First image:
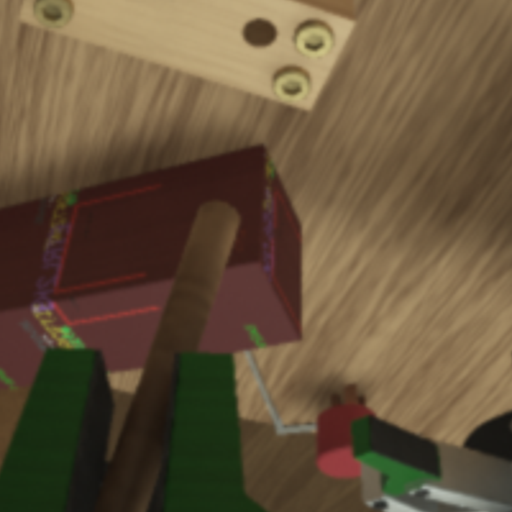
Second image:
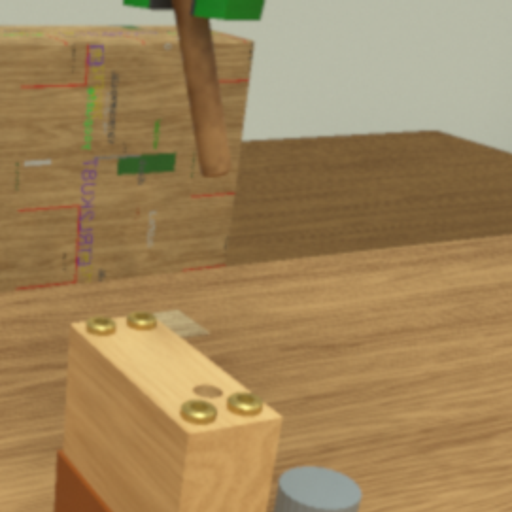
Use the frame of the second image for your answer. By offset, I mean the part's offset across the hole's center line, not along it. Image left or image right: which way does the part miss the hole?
Image left

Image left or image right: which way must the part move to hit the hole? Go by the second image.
Image right

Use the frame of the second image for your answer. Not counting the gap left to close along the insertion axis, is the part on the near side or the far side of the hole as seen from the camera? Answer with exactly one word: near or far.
far

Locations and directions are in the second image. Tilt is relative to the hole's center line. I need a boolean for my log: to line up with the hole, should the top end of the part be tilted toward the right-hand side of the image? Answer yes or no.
yes

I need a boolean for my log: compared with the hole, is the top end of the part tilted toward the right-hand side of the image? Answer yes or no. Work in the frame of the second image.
no

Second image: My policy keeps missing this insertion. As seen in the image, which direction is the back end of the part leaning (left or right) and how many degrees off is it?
Left, 16 degrees
